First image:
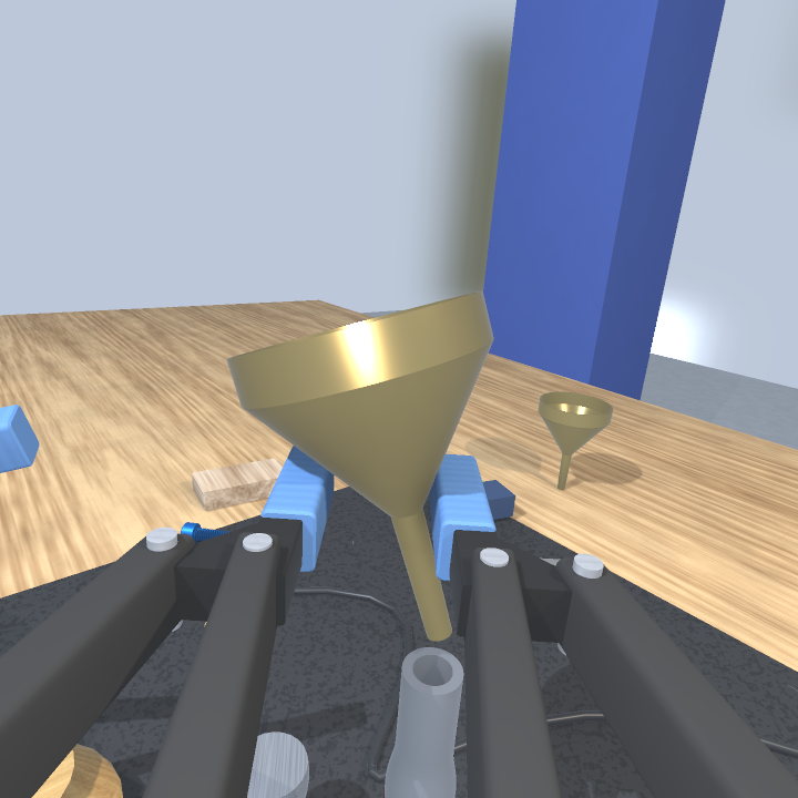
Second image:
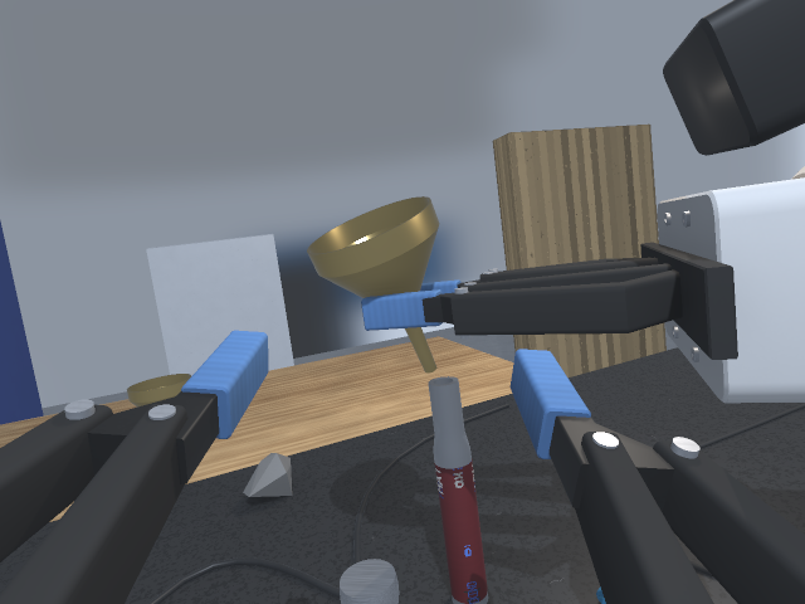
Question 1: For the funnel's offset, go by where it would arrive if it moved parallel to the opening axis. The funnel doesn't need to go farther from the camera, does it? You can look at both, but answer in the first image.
No, it doesn't.

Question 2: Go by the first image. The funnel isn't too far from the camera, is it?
Yes, it is.

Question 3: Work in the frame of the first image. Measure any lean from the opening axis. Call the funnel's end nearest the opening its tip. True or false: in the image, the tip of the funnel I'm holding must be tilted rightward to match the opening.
False

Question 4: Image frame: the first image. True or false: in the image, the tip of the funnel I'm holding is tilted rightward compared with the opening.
True

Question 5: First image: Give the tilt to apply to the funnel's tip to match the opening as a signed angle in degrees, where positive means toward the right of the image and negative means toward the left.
-19.6°

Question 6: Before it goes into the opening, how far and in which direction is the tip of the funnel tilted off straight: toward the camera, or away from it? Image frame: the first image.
6.5° toward the camera

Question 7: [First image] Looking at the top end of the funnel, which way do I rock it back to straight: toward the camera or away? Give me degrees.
Toward the camera, 6.5°

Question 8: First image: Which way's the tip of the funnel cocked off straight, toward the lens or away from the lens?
Toward

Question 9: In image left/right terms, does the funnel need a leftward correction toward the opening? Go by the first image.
Yes

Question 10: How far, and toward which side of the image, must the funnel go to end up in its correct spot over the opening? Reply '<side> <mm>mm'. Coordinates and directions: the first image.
left 0.7mm
